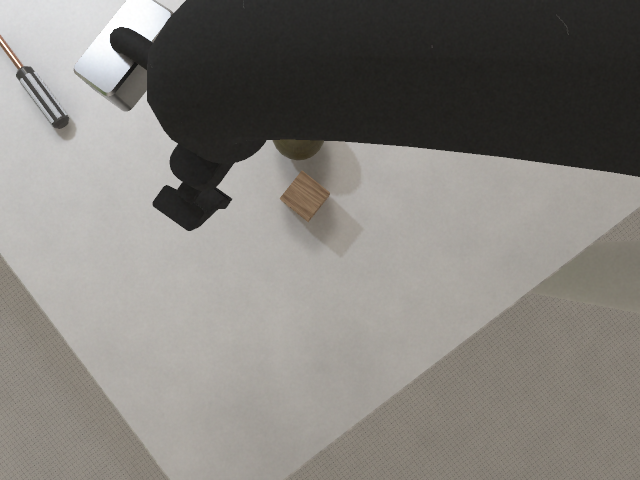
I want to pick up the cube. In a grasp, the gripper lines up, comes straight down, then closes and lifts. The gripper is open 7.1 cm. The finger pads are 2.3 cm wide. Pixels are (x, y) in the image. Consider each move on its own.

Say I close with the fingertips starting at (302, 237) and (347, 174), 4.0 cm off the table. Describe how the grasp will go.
The fingers miss it, and close on air.

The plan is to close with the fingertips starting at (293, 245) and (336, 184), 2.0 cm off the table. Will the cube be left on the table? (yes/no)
no

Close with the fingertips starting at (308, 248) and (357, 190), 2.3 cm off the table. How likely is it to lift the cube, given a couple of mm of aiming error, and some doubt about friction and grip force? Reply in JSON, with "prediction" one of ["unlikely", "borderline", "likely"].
{"prediction": "unlikely"}
